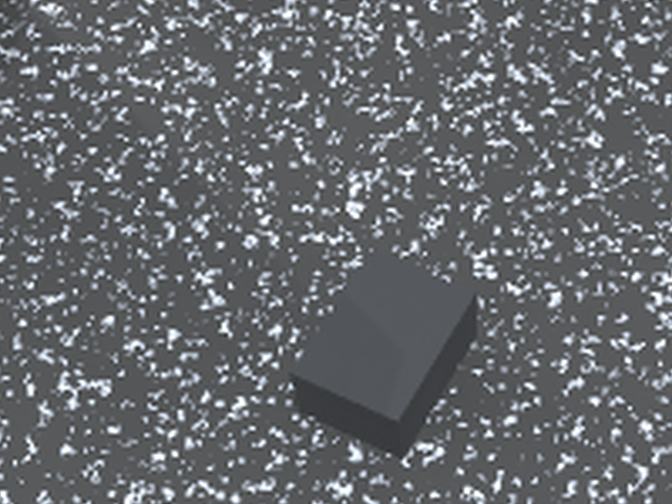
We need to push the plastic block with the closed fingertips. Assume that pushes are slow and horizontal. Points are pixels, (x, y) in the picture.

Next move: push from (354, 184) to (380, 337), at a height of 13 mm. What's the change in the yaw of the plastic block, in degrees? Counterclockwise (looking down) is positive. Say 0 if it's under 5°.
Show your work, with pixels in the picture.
In the picture, it goes mostly down.
The center of mass is at (387, 352). Projected to the push's height, it's at (386, 347).
The push's line passes through the center of mass.
Pushing down, through the center of mass, slides it with almost no turn.
Answer: 0
